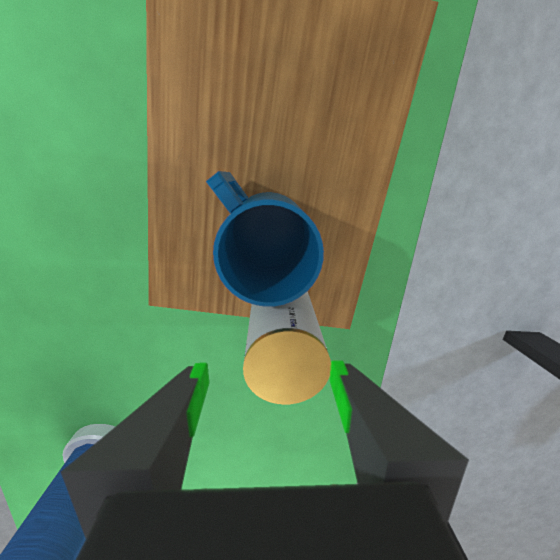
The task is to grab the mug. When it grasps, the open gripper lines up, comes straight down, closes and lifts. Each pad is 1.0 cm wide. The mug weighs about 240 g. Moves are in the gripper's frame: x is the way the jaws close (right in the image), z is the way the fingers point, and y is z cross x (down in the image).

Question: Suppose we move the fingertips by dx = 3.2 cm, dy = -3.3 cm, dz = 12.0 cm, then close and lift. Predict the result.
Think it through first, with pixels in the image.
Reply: Open fingertips: [270, 250] and [340, 250]
Their height above the table: 5.7 cm
Way in: clear.
The fingers overlap it by 3.9 cm from their tips.
Width at the pads: 0.6 cm
Once gripped, the pads press on it head-on.
Weight: about 240 g
Center of mass: [264, 235], 4.3 cm horizontally from the middle of where it's gripped
The pads can hold that.
Answer: It's held firmly, and lifts cleanly.
